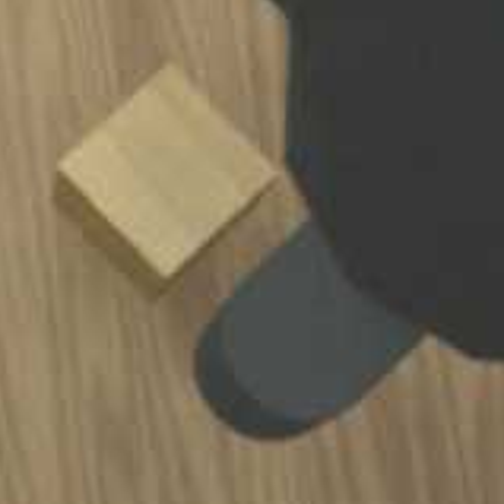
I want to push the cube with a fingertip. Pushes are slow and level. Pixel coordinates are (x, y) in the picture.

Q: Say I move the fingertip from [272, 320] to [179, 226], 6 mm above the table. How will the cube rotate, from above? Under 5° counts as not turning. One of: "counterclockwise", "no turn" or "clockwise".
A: no turn
